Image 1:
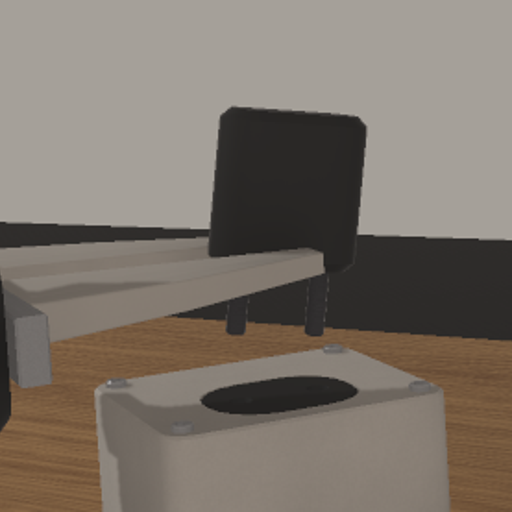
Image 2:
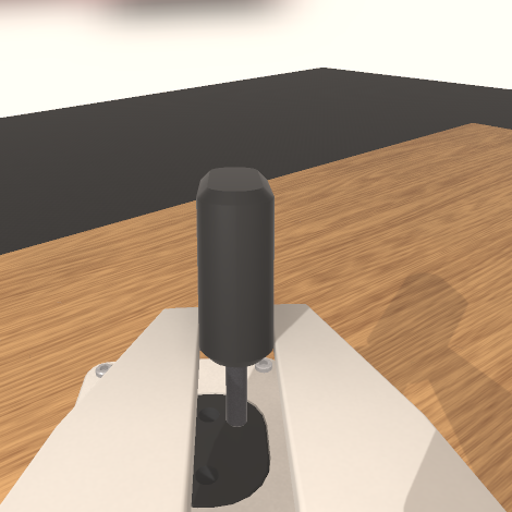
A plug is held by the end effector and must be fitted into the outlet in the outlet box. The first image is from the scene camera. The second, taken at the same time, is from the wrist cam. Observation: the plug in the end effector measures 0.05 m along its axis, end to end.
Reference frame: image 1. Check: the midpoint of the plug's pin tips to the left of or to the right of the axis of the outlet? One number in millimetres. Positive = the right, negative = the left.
-0.2

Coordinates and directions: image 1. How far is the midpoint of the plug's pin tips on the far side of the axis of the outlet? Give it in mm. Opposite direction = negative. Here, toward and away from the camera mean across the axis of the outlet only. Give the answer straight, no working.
-7.8

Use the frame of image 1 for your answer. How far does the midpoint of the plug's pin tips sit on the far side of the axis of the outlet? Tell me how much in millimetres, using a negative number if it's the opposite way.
-7.8

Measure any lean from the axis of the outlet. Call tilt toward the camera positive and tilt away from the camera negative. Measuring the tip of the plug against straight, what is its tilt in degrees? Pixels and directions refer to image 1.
+2°

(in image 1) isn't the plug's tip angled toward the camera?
yes

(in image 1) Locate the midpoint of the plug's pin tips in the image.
(274,334)

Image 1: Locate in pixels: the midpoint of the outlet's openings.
(279,394)

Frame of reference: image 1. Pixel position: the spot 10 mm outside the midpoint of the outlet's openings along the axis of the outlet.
(276,350)

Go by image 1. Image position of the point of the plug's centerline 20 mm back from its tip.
(283,245)

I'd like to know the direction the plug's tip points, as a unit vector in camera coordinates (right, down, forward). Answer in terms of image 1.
[-0.09, 1.00, 0.04]

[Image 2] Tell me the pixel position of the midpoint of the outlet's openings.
(207,442)

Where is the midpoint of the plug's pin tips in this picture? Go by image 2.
(235,397)

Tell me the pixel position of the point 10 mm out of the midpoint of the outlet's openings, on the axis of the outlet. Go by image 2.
(205,408)

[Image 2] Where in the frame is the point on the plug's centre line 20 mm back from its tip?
(235,312)

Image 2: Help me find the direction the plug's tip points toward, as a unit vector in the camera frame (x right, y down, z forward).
[0.01, 0.98, 0.18]

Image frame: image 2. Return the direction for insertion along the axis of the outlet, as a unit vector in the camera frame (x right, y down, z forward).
[0.04, 0.94, 0.33]

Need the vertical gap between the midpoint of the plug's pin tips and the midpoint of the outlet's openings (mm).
15.4

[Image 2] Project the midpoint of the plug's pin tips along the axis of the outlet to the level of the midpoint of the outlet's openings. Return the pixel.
(238,452)

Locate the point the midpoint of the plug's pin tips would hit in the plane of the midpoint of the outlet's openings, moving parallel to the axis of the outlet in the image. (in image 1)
(279,403)

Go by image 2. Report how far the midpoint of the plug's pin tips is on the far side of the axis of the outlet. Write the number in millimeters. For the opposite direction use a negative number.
-3.5

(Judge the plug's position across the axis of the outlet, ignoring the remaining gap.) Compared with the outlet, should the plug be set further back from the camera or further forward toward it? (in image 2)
Further back
